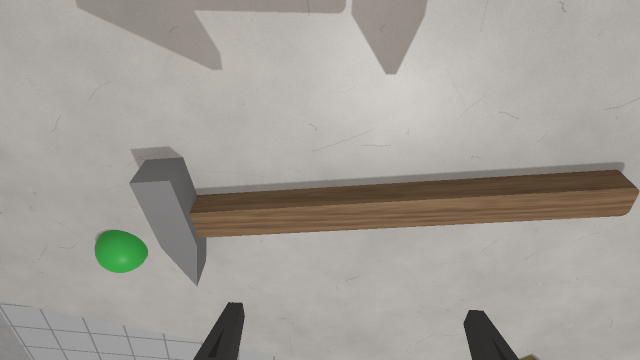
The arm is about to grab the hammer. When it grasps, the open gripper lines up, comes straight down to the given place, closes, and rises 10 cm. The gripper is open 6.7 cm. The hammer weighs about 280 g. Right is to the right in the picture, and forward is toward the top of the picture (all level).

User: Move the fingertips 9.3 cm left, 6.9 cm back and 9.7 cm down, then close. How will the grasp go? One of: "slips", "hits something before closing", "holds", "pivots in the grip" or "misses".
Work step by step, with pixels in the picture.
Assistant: Open fingertips: [137, 237] and [245, 240]
Their height above the table: 0.7 cm
Way in: clear.
The fingers overlap it by 1.4 cm from their tips.
Width at the pads: 1.9 cm
Once gripped, the pads press on it about 15° from head-on.
Weight: about 280 g
Center of mass: [211, 215], 2.9 cm horizontally from the middle of where it's gripped
The pads can hold that.
Answer: holds

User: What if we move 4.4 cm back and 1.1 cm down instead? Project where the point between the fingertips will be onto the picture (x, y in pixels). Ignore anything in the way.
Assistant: [347, 355]

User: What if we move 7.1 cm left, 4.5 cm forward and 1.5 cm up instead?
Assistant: [20, 238]

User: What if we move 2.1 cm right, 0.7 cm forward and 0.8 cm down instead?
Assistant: [421, 277]

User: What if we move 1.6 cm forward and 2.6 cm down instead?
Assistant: [353, 216]

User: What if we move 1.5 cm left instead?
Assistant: [303, 312]

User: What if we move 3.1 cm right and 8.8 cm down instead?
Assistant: [410, 155]
